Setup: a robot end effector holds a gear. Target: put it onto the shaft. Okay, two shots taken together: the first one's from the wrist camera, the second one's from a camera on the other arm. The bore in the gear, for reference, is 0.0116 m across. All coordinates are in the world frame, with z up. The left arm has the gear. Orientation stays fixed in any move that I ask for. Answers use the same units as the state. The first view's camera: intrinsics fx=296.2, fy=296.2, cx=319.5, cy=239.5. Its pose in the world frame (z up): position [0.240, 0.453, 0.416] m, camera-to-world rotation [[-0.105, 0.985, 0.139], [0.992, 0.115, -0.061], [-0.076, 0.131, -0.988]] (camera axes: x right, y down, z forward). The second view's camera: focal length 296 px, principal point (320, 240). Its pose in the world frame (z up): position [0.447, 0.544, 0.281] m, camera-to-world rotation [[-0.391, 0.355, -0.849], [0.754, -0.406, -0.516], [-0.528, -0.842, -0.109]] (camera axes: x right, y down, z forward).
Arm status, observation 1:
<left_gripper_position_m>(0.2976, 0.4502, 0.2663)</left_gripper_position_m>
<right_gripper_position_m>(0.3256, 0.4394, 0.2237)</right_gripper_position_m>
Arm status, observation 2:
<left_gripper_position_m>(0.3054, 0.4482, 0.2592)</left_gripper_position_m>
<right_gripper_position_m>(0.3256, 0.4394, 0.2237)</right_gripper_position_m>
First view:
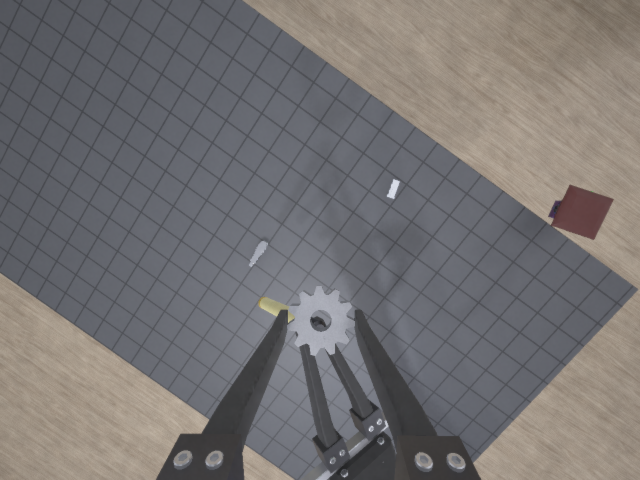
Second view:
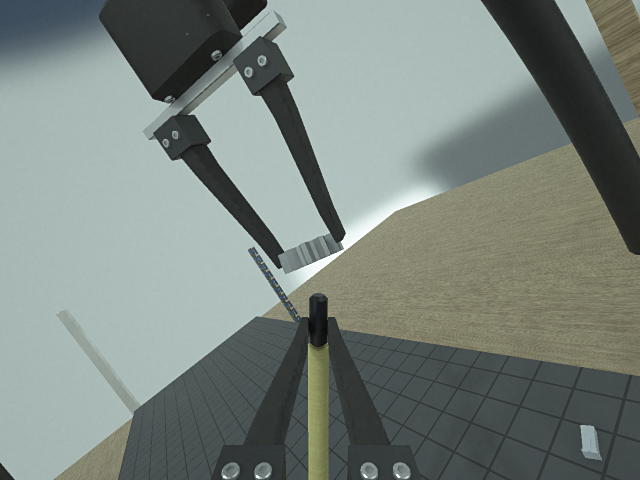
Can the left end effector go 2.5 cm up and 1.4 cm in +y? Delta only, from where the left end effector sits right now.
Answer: (0.0000, 0.0140, 0.0250)
